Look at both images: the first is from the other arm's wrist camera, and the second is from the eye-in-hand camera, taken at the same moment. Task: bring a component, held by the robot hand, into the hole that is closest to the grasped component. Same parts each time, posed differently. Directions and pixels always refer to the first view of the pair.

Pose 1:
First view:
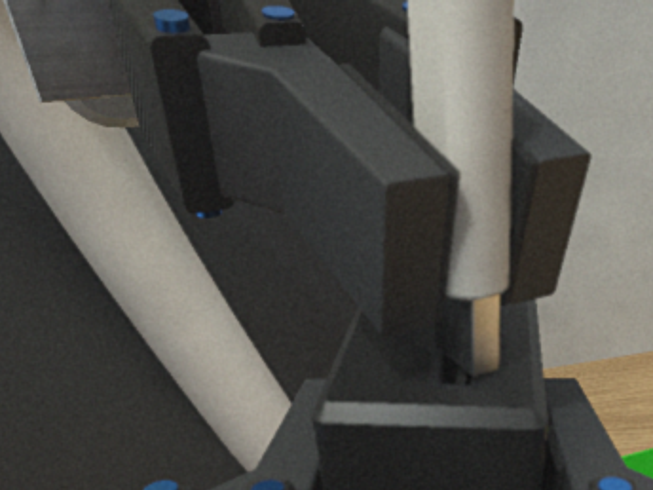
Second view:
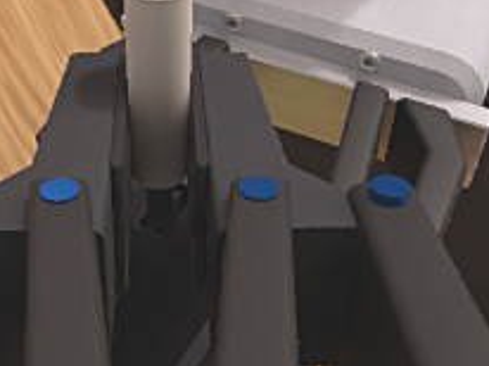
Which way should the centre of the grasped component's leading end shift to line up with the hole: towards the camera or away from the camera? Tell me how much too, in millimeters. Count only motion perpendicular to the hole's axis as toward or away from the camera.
towards, 1 mm
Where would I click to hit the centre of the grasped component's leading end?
(466, 358)
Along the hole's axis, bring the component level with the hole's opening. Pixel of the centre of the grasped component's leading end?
(465, 362)

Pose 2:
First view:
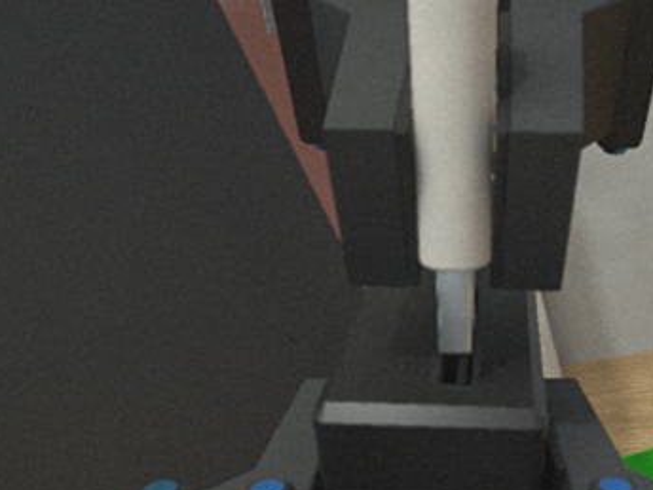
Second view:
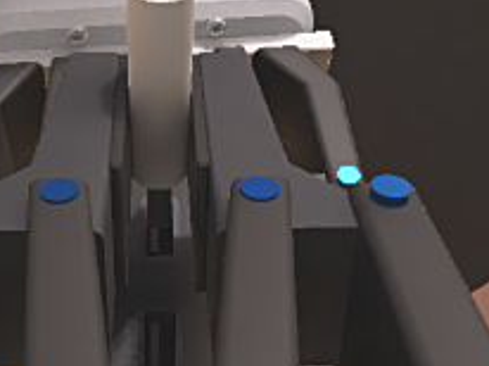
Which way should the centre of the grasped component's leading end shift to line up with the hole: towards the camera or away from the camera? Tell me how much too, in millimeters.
away, 1 mm
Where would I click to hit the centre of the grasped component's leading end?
(457, 335)
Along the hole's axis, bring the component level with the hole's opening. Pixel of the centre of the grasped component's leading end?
(457, 369)
